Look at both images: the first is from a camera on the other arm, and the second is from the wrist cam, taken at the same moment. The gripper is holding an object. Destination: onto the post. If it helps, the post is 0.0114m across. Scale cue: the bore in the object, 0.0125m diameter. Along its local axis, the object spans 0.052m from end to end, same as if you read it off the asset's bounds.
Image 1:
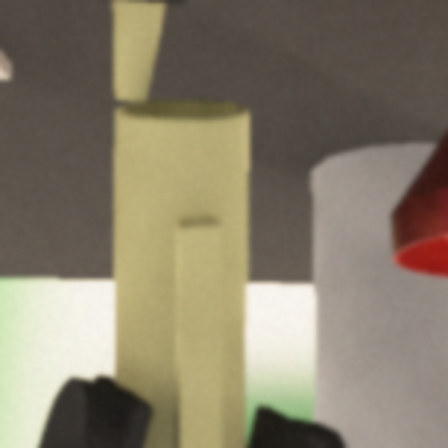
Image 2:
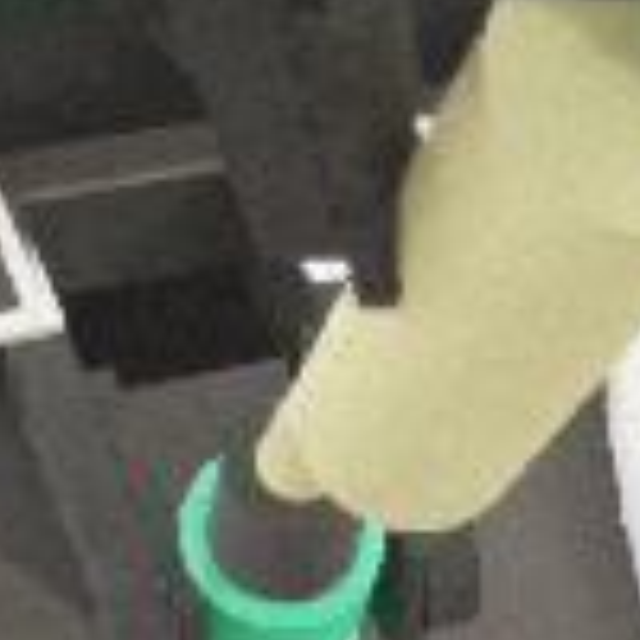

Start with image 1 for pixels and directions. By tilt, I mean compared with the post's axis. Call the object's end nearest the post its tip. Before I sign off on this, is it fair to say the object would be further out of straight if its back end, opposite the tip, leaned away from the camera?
Yes
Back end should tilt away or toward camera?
toward
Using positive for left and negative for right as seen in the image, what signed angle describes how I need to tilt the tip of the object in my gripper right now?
-5°
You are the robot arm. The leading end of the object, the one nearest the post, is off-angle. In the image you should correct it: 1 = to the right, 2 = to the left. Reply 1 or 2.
1
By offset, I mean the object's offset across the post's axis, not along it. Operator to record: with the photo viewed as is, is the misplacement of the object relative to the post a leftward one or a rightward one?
Rightward
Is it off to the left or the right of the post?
right
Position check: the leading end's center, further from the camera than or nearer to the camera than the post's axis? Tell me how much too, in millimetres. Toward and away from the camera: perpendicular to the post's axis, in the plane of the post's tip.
Further, 2.4 mm
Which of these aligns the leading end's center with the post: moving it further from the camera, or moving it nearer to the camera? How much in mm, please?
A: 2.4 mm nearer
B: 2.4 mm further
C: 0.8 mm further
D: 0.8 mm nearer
A
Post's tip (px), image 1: (130, 99)
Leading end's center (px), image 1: (182, 108)
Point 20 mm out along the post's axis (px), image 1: (114, 282)
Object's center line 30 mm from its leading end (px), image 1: (180, 373)
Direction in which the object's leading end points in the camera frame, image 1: [0.01, -1.00, -0.04]
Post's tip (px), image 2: (311, 407)
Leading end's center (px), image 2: (409, 421)
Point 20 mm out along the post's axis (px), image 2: (337, 287)
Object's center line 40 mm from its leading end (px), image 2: (573, 183)
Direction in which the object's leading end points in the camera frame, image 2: [-0.36, 0.22, 0.91]
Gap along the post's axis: 0.8 mm
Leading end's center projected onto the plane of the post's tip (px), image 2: (408, 425)
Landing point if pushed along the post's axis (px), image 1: (182, 101)
